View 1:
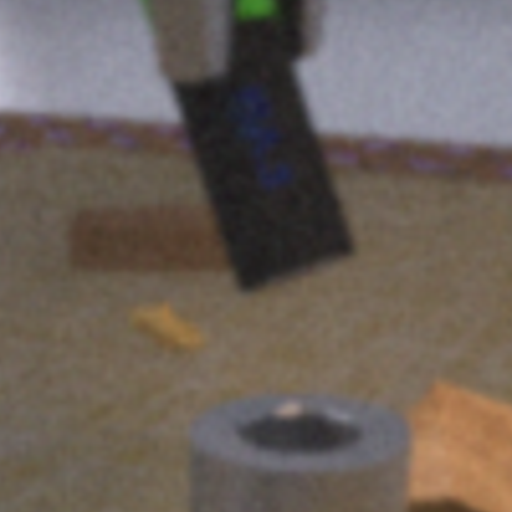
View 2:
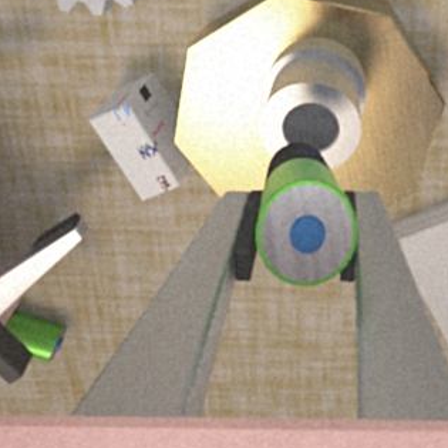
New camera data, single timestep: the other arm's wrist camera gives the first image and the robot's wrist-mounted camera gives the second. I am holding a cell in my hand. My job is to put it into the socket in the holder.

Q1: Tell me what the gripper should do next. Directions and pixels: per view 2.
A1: Swing the cell's back end 3 degrees to the left and 27 degrees further from the camera, pivoting on its tip. Shift the cell 1.7 mm to the right. Then slide it straight in.
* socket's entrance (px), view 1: (300, 429)
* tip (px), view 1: (298, 275)
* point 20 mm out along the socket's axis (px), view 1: (305, 270)
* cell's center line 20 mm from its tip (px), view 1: (243, 109)
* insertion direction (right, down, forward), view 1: [0.02, 0.89, 0.45]
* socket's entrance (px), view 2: (310, 128)
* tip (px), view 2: (297, 173)
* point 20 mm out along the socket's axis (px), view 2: (304, 173)
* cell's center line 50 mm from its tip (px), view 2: (307, 232)
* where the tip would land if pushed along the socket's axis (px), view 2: (304, 128)
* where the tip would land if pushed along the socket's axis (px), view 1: (293, 434)
